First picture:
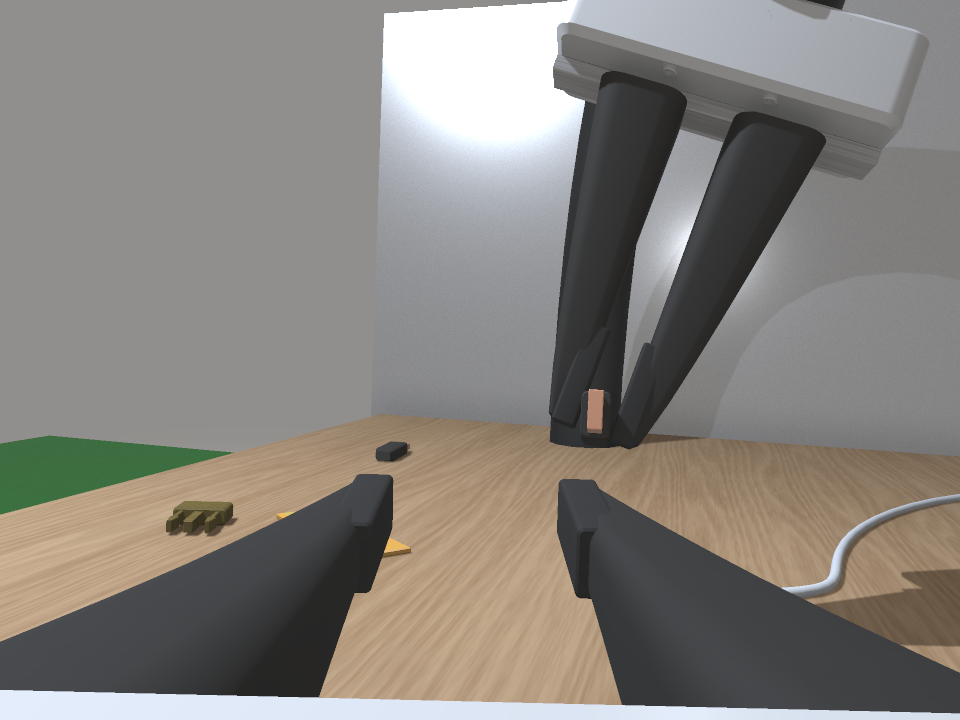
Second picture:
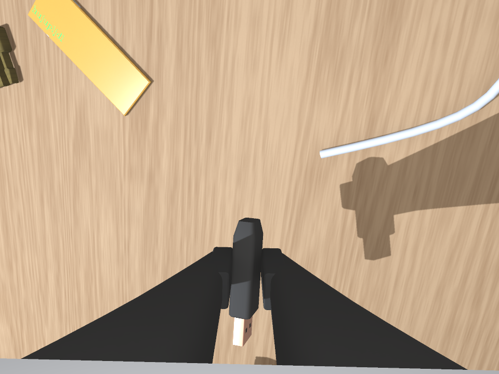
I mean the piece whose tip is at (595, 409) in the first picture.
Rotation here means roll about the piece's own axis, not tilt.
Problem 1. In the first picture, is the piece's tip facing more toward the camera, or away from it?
Toward
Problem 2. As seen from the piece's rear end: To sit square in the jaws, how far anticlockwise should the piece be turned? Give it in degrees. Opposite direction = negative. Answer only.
+17
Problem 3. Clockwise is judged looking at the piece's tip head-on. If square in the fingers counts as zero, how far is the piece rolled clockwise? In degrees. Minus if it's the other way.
-17
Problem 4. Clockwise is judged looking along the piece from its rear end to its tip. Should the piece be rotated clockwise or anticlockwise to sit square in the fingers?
Anticlockwise
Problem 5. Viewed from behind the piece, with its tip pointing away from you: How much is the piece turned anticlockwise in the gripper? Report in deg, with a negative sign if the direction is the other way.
-17
